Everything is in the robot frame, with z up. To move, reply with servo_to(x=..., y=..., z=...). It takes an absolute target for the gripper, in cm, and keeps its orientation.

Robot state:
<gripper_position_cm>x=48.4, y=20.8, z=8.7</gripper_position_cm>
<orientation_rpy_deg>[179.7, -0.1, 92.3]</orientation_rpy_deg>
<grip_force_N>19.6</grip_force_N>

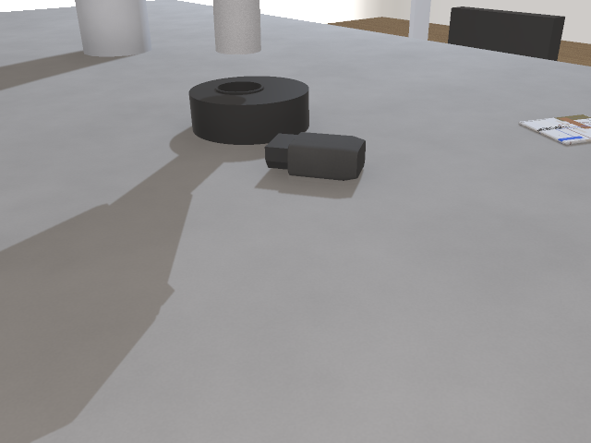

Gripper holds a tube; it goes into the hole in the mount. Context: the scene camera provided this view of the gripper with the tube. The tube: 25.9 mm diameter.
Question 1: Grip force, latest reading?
19.6 N
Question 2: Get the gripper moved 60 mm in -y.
servo_to(x=48.4, y=14.8, z=8.7)
